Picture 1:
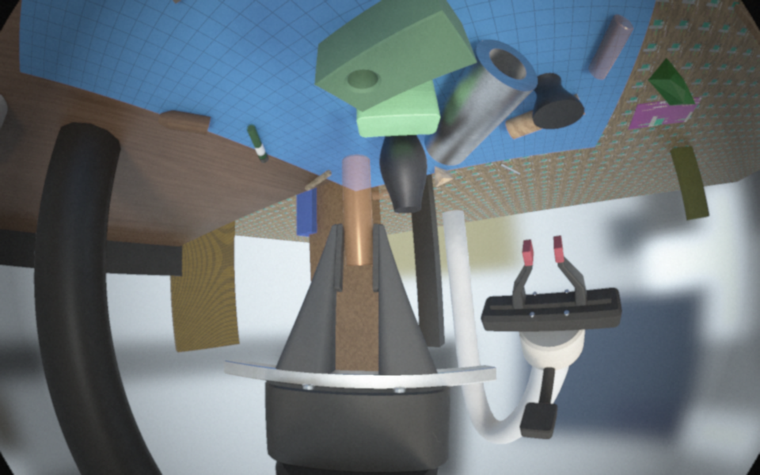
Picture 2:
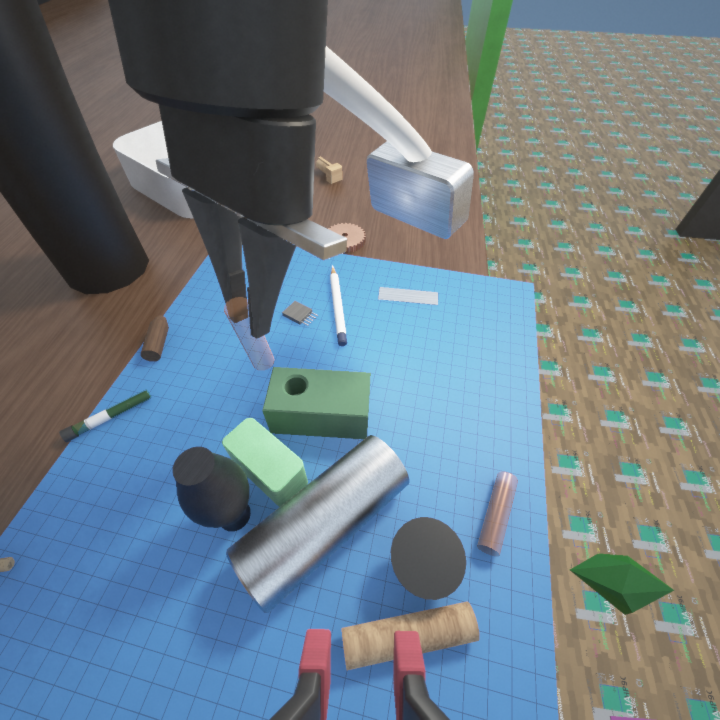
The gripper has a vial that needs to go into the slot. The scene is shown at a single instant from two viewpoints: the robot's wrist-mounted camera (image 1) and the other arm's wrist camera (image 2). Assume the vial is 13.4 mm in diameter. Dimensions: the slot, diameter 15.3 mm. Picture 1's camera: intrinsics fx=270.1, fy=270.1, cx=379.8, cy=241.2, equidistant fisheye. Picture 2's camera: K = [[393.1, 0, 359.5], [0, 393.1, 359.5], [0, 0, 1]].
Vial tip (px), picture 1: (355, 158)
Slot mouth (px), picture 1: (362, 81)
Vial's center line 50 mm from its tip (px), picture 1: (359, 262)
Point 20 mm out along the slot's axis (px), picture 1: (364, 113)
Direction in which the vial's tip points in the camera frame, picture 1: [-0.05, -1.00, 0.04]
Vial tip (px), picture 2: (263, 362)
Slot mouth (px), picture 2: (295, 385)
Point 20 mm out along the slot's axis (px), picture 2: (291, 368)
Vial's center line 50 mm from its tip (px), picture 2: (237, 307)
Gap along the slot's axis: 36.3 mm
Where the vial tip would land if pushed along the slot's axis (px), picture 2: (273, 394)
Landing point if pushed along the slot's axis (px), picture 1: (354, 100)
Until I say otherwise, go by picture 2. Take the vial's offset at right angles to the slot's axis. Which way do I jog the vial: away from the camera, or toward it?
away
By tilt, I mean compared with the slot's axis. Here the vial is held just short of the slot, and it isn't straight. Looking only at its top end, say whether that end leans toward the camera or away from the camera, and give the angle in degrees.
Toward the camera, 2°
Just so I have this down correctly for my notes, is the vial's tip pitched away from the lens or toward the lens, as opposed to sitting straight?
Away
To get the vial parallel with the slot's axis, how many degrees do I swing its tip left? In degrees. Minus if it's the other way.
5
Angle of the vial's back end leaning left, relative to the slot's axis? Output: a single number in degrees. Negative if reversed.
5
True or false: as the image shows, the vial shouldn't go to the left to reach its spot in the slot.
True
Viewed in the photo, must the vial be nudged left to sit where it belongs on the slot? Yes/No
No
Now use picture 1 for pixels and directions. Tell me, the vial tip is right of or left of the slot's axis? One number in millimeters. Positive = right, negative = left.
-4.8
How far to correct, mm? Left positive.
-4.8 mm
